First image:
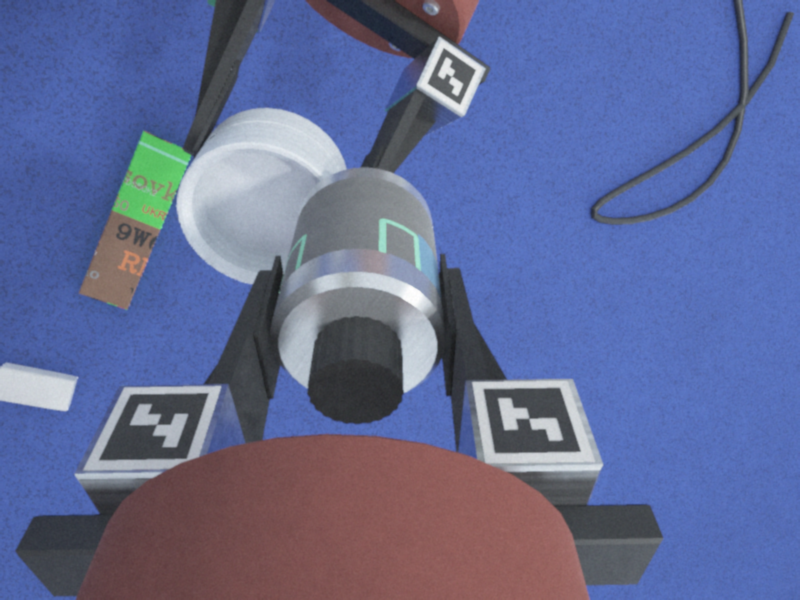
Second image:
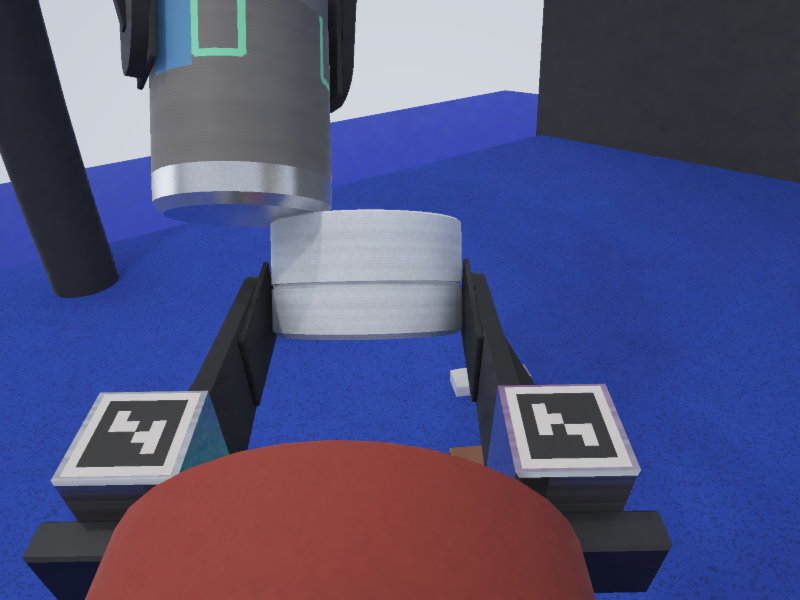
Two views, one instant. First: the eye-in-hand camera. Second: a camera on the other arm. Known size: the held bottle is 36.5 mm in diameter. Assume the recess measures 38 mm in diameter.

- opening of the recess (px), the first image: [261, 221]
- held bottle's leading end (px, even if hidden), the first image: [365, 226]
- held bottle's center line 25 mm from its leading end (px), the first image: [362, 279]
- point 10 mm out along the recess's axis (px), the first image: [254, 241]
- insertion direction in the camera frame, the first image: [-0.02, -0.62, 0.78]
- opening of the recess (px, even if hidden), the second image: [366, 224]
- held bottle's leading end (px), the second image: [245, 217]
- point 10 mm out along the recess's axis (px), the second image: [366, 182]
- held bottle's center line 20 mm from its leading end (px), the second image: [243, 123]
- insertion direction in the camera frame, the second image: [0.02, 1.00, 0.01]
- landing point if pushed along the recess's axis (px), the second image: [245, 217]
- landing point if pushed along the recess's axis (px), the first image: [365, 225]
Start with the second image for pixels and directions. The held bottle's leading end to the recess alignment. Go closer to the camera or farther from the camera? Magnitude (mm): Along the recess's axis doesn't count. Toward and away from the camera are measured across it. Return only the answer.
9.7 mm farther
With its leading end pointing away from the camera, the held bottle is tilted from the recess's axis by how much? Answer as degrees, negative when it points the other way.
0
